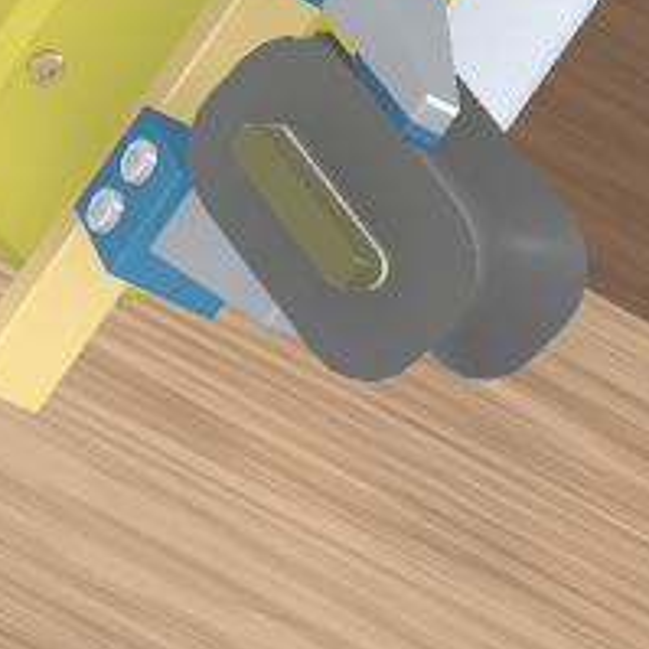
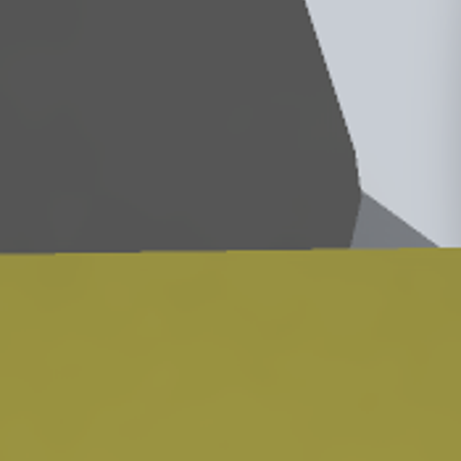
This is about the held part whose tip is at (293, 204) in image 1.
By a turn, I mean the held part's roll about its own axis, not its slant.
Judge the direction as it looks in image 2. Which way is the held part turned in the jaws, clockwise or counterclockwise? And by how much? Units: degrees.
9° counterclockwise
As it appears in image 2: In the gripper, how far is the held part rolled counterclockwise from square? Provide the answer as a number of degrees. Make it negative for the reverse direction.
9
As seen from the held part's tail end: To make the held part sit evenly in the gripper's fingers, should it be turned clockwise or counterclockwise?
Clockwise
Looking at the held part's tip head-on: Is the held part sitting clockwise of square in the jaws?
Yes
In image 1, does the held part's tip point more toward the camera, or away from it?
Toward
